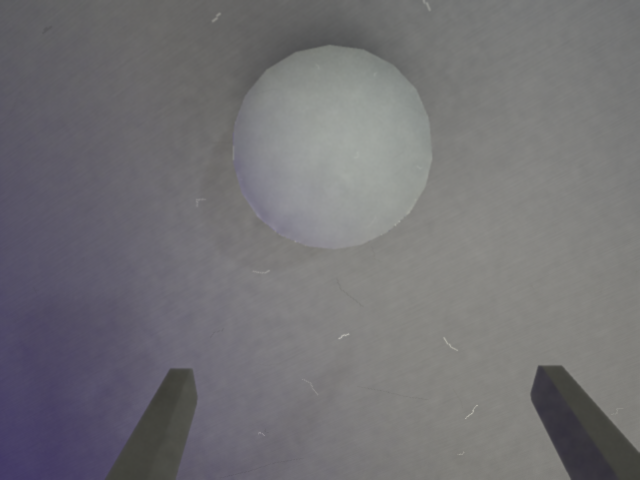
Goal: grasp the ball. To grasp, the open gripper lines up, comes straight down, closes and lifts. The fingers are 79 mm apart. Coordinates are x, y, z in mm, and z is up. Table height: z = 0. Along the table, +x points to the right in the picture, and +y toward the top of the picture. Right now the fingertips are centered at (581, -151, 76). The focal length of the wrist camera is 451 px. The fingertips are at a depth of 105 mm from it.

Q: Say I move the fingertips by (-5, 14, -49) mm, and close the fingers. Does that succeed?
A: No.

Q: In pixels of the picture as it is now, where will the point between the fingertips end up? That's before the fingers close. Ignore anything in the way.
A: (335, 234)

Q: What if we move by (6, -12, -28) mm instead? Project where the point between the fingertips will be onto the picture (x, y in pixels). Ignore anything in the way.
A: (375, 342)

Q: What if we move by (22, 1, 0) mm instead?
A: (457, 379)
